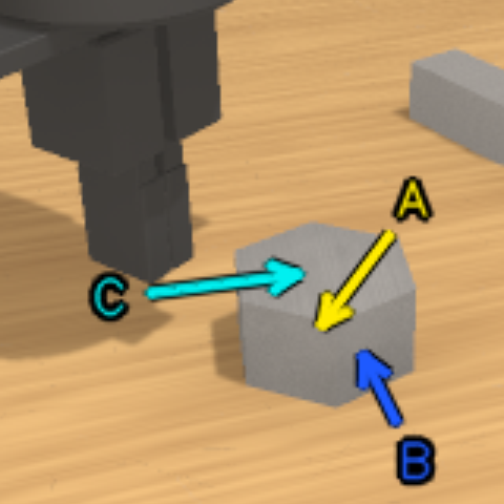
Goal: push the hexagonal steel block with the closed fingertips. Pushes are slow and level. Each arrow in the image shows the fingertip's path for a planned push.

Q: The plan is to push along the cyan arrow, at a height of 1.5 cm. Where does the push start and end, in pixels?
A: From [151, 292] to [297, 274]

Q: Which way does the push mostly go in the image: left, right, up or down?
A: right

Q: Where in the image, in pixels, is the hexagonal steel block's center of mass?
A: [323, 310]

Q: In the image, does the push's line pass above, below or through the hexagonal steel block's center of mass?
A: Above it

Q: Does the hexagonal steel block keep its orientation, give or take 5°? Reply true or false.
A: false
